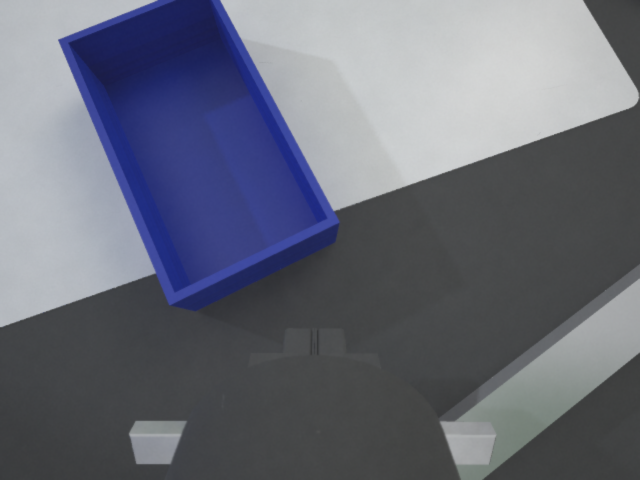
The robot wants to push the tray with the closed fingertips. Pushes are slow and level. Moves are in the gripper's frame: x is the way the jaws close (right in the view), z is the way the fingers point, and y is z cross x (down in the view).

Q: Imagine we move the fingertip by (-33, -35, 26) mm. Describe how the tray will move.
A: It slides along with almost no turn.

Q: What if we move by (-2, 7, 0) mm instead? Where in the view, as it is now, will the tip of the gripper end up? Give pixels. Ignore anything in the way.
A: (310, 351)

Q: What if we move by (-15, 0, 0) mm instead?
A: (279, 339)

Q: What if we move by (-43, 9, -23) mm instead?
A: (202, 393)

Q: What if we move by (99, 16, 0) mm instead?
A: (533, 369)
